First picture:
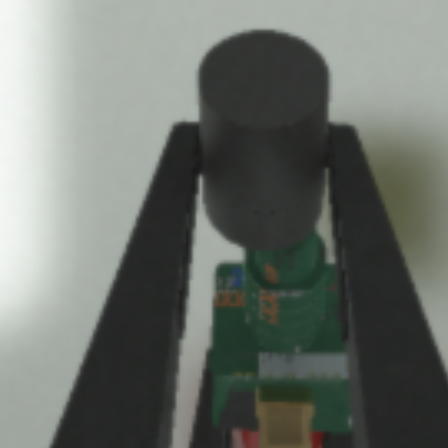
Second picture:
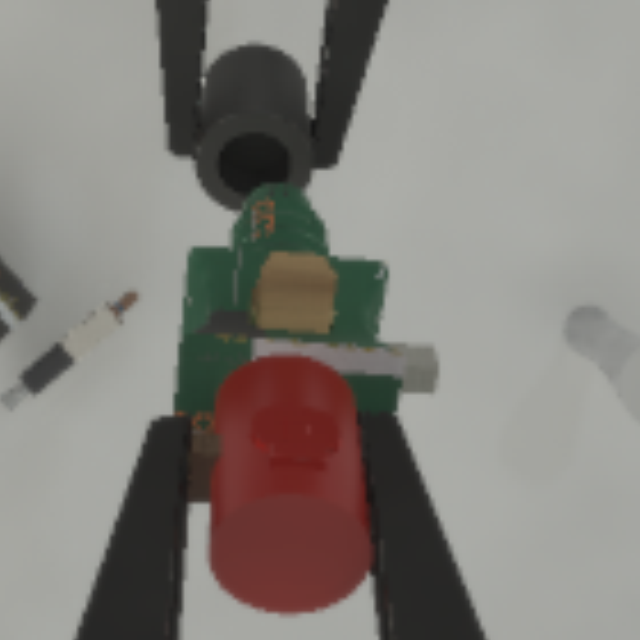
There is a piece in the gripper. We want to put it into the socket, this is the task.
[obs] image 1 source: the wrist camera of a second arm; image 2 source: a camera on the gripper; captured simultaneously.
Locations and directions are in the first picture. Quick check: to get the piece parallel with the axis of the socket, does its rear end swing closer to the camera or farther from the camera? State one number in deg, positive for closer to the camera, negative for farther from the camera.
0.0
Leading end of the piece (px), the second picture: [277, 209]
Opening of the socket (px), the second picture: [254, 164]
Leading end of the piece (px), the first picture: [286, 223]
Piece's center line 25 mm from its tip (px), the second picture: [280, 289]
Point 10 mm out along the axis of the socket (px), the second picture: [254, 191]
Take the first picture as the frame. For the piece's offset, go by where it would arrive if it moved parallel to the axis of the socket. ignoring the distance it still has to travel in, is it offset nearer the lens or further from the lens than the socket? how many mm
further from the lens, 2.6 mm
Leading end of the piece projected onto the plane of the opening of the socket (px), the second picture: [276, 177]
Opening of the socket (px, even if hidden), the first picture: [263, 195]
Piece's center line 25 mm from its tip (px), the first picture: [284, 296]
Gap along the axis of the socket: 11.9 mm
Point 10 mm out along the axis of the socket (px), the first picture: [263, 228]
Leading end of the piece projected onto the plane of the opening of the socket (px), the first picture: [287, 185]
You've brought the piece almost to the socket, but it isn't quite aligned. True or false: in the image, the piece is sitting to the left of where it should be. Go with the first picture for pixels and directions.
False
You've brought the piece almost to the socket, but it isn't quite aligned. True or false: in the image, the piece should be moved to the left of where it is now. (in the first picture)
True
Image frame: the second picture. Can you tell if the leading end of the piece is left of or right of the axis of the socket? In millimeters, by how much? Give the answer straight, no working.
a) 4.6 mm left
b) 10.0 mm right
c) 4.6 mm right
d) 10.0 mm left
c
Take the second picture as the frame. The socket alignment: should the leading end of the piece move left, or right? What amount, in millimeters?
4.6 mm left
